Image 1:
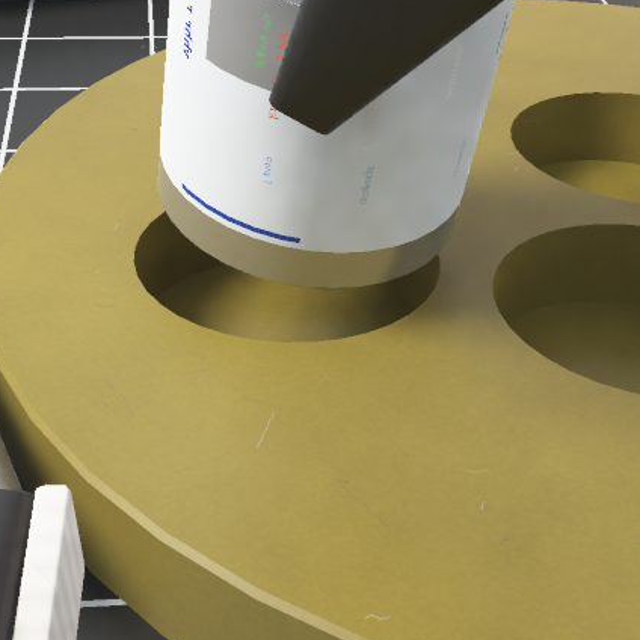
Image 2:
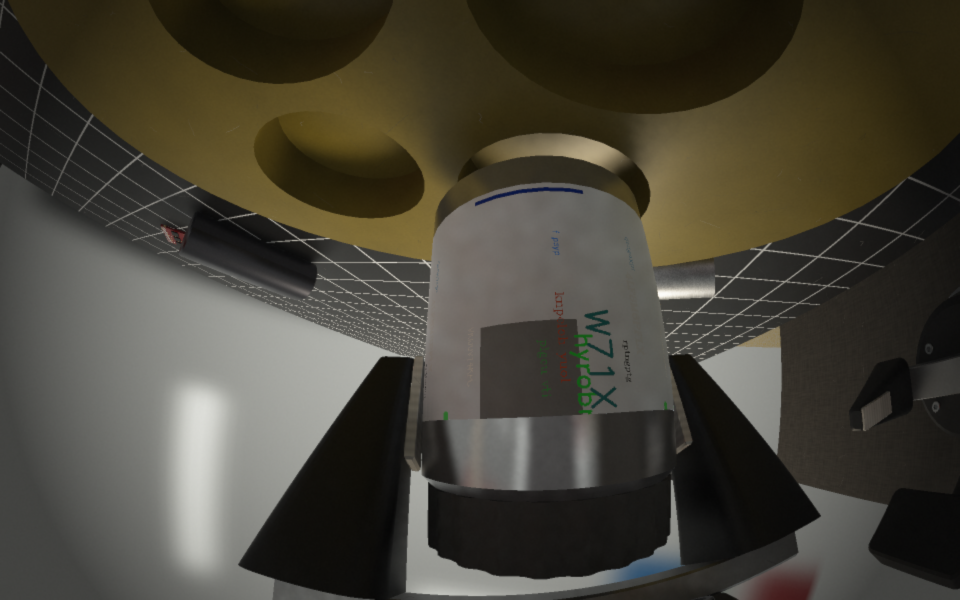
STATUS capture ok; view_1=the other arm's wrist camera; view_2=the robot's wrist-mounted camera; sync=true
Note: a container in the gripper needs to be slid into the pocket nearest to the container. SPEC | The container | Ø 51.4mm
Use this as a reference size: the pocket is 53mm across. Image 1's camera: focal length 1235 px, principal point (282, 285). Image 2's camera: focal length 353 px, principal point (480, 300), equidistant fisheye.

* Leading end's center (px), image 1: (306, 198)
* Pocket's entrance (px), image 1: (287, 254)
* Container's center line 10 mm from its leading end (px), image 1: (314, 150)
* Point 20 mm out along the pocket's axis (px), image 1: (291, 150)
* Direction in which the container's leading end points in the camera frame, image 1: [-0.12, 0.75, 0.65]
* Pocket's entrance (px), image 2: (553, 200)
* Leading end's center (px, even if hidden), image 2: (536, 221)
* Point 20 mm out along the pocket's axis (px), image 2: (549, 267)
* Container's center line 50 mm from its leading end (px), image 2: (548, 427)
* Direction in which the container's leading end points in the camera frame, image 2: [0.01, -0.93, 0.38]
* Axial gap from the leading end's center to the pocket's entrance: 9 mm
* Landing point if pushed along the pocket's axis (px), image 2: (538, 193)
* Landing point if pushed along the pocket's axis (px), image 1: (304, 243)
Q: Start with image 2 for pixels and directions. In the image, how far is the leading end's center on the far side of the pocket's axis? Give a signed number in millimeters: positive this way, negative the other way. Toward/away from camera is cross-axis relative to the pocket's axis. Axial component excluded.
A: -3
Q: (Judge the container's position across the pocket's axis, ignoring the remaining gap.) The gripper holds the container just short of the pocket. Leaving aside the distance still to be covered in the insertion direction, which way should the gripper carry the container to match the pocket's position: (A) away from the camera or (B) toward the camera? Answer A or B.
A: A
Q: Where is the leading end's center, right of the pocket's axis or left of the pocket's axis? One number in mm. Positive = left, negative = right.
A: 4
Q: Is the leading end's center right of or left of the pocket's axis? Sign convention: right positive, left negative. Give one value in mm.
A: -4
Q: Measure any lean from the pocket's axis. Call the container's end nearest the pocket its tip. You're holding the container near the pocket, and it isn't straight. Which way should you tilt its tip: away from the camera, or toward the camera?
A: toward
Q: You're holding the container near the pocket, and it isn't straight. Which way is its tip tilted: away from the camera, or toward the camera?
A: away
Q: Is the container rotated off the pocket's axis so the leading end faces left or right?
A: Left
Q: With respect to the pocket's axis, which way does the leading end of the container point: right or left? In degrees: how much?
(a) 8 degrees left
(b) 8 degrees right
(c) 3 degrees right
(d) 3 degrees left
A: a
